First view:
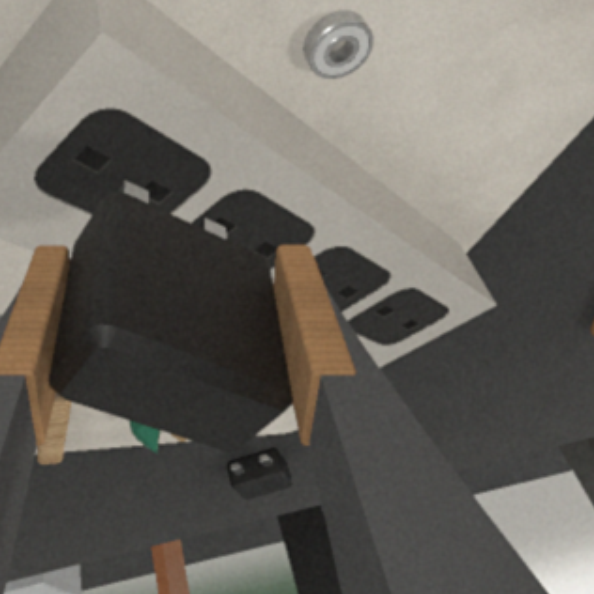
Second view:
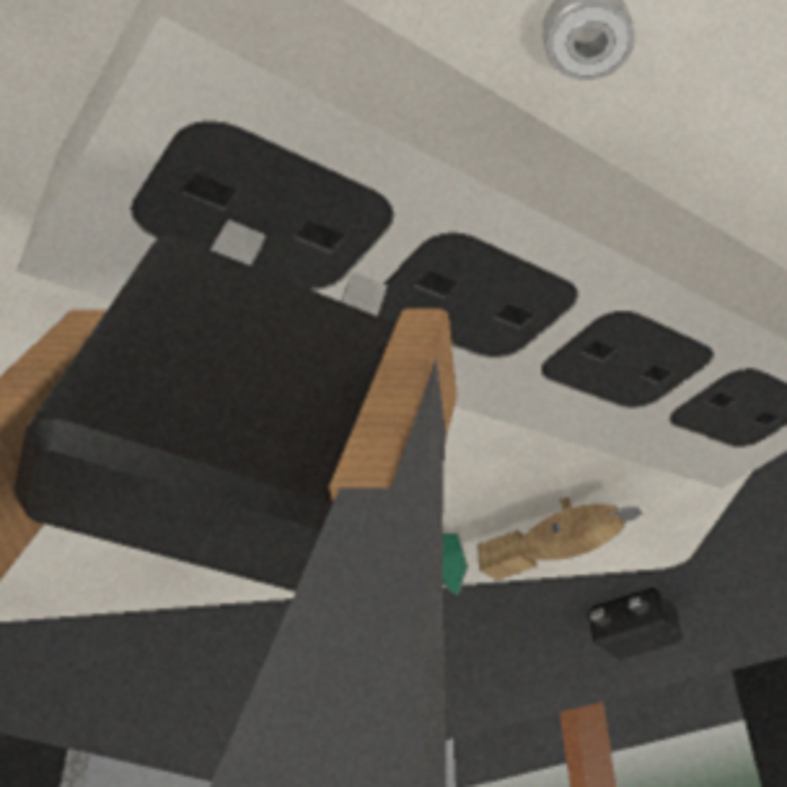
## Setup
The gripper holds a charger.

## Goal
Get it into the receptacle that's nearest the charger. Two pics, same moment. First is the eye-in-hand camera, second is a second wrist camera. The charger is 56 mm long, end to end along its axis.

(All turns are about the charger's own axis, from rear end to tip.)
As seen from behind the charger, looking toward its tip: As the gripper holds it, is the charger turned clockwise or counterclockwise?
Clockwise

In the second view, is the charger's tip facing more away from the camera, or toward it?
Away

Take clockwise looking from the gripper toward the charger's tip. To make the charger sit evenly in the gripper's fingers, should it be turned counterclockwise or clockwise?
Counterclockwise
